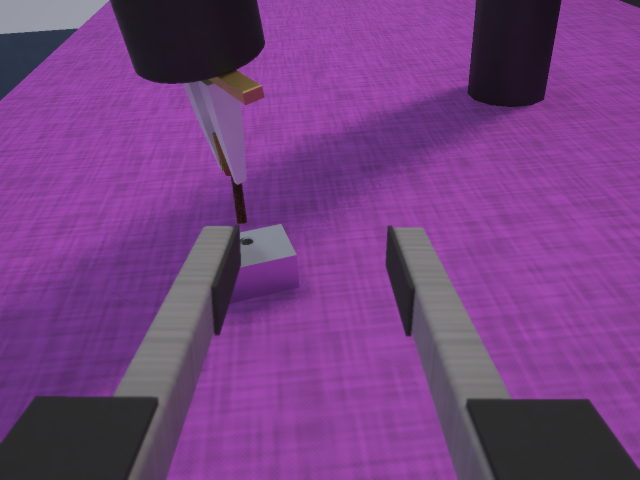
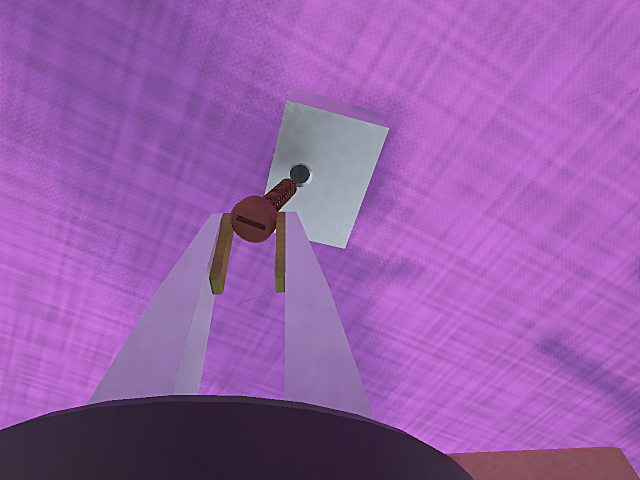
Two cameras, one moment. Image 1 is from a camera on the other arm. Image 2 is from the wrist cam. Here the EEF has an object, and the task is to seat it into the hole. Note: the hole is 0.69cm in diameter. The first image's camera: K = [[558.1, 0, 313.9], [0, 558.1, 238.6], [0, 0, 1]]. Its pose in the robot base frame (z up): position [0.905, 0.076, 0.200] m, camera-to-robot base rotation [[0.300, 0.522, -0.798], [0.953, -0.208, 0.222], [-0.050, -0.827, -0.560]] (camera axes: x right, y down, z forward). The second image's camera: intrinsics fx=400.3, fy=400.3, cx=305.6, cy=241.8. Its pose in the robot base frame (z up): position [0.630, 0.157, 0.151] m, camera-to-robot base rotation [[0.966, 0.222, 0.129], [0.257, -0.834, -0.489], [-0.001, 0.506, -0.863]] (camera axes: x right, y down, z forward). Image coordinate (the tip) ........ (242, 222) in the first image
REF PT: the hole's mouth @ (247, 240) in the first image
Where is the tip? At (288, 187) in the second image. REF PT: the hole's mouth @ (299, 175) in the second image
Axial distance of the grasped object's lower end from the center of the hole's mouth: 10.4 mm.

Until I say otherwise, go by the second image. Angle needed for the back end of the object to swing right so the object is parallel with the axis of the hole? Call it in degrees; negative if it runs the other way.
15
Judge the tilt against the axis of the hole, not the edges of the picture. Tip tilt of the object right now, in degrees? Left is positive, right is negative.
-15°
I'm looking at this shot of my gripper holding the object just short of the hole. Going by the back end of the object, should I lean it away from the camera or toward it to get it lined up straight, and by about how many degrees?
Away from the camera, 5°
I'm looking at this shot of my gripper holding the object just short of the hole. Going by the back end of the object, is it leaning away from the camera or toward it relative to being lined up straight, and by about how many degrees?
Toward the camera, 5°
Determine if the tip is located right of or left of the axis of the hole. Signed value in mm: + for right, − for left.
-3.4
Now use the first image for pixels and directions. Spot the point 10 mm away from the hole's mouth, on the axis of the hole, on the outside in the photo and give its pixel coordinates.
(245, 225)
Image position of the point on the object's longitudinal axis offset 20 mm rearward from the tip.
(237, 188)
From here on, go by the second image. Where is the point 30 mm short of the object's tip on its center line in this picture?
(254, 219)
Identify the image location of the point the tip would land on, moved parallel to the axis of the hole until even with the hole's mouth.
(289, 175)
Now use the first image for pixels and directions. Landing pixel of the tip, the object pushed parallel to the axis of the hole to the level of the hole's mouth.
(244, 238)
